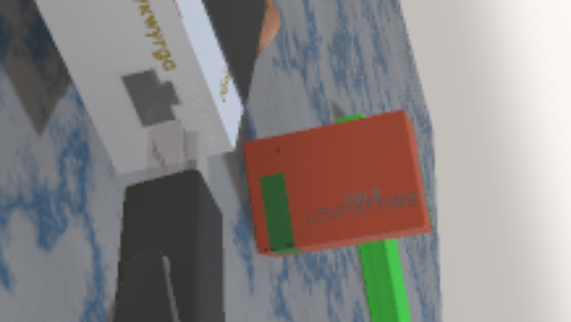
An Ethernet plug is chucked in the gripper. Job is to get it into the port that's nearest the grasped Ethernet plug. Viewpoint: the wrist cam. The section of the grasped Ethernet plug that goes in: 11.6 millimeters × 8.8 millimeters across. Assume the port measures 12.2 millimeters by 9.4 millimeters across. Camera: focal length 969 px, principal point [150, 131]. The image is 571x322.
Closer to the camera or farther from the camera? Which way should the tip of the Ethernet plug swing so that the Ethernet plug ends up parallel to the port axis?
Farther
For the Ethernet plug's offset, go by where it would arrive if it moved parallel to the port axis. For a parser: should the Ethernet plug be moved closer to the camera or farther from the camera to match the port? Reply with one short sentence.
It should be moved closer to the camera.
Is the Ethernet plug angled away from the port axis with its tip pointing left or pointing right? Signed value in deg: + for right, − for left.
-10
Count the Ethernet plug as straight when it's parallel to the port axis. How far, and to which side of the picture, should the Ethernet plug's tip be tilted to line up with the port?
10° to the right
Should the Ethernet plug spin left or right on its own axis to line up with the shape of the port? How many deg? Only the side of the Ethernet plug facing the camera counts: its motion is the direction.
0°
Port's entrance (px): [148, 98]
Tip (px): [175, 146]
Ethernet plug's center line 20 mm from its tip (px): [173, 222]
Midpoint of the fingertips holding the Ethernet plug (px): [170, 302]
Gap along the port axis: 10 mm
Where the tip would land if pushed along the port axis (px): [183, 118]
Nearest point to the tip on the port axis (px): [139, 124]
